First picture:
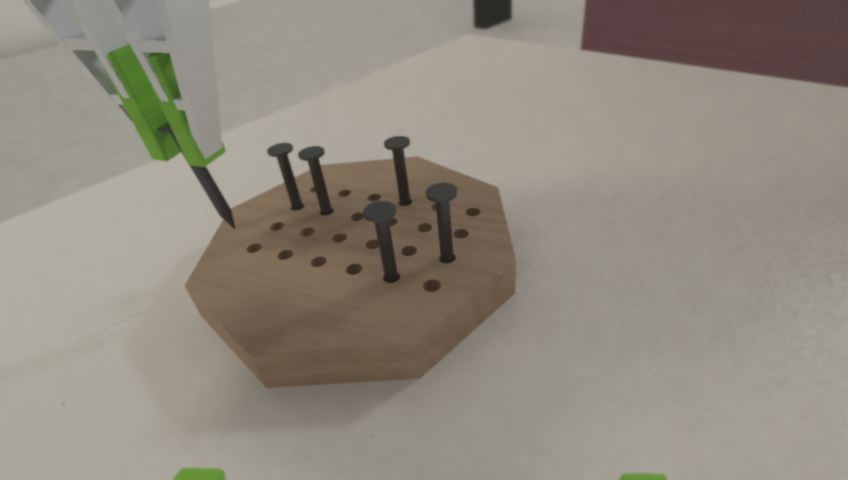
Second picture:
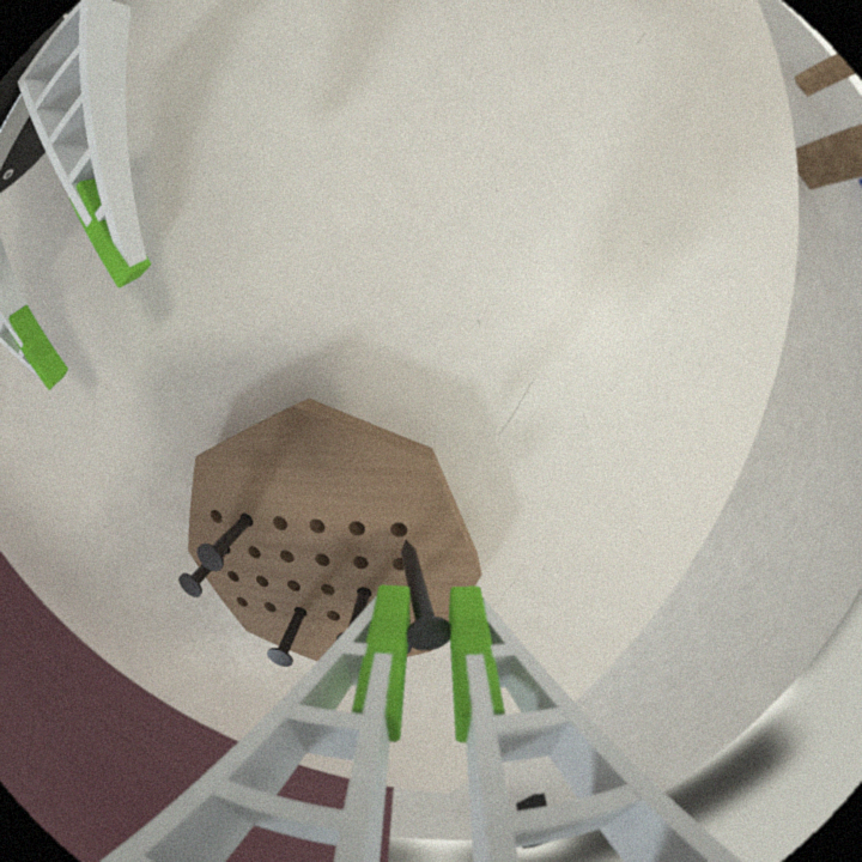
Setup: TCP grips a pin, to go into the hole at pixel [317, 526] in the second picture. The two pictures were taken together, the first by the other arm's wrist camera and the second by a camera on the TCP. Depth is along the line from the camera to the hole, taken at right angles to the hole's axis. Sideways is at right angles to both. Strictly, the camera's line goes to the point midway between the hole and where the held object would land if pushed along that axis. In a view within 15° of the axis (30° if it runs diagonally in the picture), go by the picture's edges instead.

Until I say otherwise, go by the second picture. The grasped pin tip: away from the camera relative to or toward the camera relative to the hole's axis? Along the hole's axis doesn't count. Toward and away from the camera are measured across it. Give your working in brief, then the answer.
The second picture: leading end at [405, 540], hole at [317, 526]
The first picture: leading end at [234, 228], hole at [318, 261]
Let g be the gap along the axis, d the offset away from the second picture's camera, and s the offset to the right in the second picture
s ≈ 27.2 mm
In the second picture it looks -9.7 mm out along the axis: 0.57 g + 0.8 d - 0.17 s = -9.7
In the first picture it looks -23.6 mm across the axis (right is positive): 0.91 d - 0.42 s = -23.6
Solving: g = 9.9 mm, d = -13.4 mm
So: Toward
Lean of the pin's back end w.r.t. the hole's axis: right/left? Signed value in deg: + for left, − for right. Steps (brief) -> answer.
Leading end at [405, 540]
30 mm back along its center line: [422, 608]
If it were straight, that would be at [396, 610]
The difference has a component of 22.8 px right
At about 4.52 px/mm, that's 22.8 / 4.52 = 5.0 mm
Its back end leans asin(5.0 / 30) = 10° that way, so its leading end points left
So: -10
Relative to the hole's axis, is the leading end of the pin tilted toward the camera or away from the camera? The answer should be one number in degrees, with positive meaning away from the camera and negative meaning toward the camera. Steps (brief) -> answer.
Leading end at [405, 540]
30 mm back along its center line: [422, 608]
If it were straight, that would be at [396, 610]
The difference has a component of 8.4 px toward the camera
At about 3.35 px/mm, that's 8.4 / 3.35 = 2.5 mm
Its back end leans asin(2.5 / 30) = 5° that way, so its leading end points away from the camera
So: 5
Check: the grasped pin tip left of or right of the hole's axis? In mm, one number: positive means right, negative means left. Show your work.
Leading end at [405, 540], hole at [317, 526]
Gap along the axis ≈ 9.6 mm
Pushed straight in, it lands at [408, 524]
Its miss has a component of 84.8 px right
Scale that way ≈ 3.12 px/mm
Offset = 84.8 / 3.12 = 27.2 mm
So: 27.2
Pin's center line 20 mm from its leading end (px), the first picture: [204, 177]
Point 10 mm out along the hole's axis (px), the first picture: [311, 238]
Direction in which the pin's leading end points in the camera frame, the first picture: [0.27, 0.80, 0.53]
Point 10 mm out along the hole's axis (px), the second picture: [307, 541]
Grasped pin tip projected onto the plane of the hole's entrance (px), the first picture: [243, 250]
